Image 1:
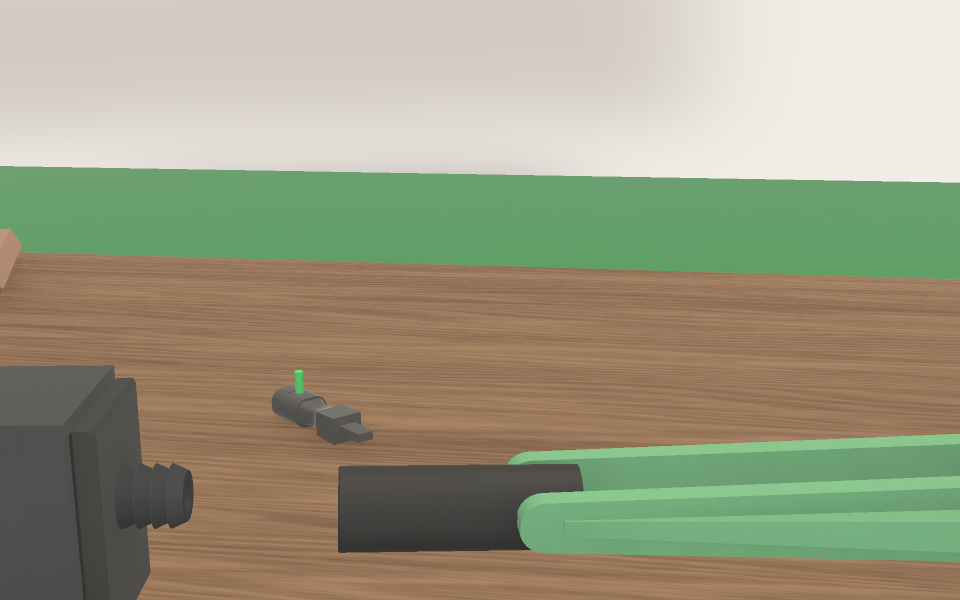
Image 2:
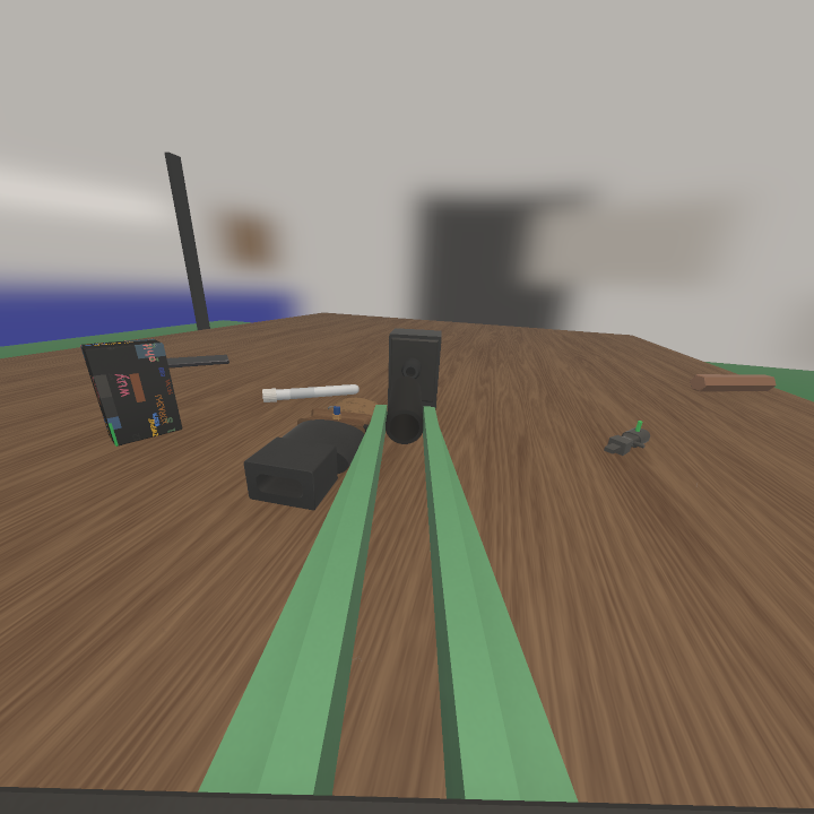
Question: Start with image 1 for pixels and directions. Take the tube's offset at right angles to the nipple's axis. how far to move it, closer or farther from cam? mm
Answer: closer, 1.1 mm
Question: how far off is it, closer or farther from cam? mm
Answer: farther, 1.1 mm
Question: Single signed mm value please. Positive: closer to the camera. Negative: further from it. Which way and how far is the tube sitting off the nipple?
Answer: -1.1
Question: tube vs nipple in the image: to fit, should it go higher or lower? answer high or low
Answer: high
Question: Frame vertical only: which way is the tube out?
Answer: Toward the bottom
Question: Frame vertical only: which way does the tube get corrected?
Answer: Toward the top
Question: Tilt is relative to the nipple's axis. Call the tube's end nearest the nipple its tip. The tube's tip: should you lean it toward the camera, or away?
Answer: away
